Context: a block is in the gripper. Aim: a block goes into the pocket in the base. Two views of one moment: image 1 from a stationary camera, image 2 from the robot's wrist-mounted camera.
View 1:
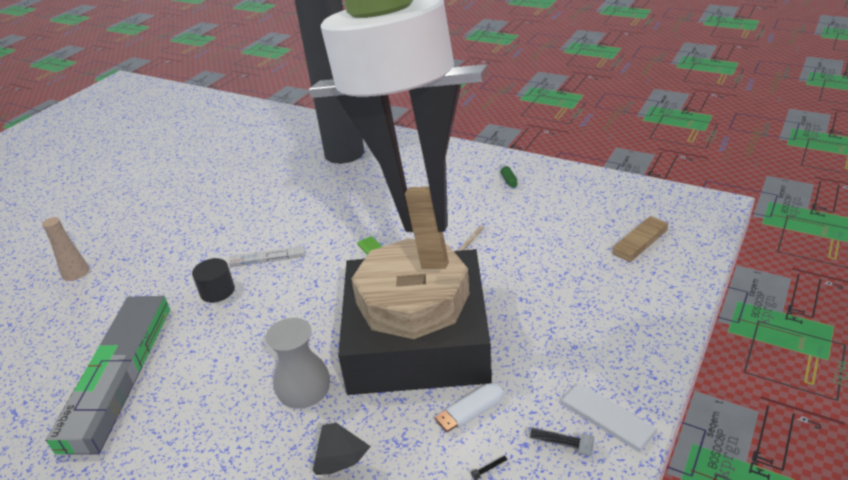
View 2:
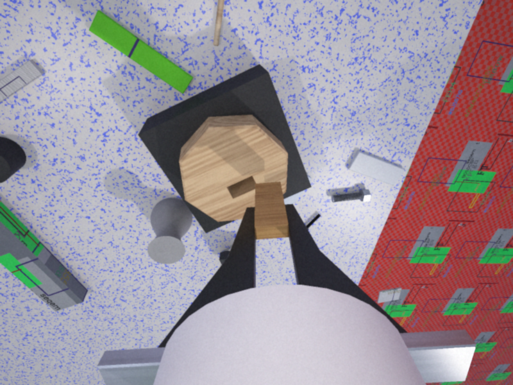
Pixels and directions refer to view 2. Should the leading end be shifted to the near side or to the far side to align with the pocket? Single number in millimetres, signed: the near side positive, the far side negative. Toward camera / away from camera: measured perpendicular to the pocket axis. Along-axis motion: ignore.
-1.0

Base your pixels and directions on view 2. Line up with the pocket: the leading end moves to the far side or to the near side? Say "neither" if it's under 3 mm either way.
neither

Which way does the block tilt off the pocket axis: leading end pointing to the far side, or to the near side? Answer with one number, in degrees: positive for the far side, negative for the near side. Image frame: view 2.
+8

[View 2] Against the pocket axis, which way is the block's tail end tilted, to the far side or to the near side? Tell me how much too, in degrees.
near side, 8 degrees

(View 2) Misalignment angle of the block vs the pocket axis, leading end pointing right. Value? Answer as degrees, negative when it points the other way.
+7

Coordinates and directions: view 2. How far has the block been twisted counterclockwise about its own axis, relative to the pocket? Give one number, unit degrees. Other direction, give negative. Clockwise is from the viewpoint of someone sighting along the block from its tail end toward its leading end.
-18

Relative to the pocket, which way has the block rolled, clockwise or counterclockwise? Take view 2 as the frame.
clockwise

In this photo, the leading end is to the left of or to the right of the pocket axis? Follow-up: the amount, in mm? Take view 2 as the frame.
right, 18.1 mm
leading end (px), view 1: [435, 266]
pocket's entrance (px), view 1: [411, 280]
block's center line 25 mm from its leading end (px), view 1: [428, 235]
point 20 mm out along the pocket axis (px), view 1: [408, 258]
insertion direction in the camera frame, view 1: [0.08, 0.79, 0.61]
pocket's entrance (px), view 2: [242, 187]
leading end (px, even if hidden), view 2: [268, 187]
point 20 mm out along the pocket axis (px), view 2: [245, 201]
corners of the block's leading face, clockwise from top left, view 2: [256, 184], [279, 182], [280, 191], [257, 192]
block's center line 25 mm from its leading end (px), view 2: [269, 203]
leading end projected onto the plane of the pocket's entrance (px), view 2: [265, 179]
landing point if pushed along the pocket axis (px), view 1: [436, 279]

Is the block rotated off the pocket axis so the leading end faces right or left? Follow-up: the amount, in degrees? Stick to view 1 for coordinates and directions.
right, 5 degrees

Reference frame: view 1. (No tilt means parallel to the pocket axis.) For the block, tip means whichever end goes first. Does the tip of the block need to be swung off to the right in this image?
No.
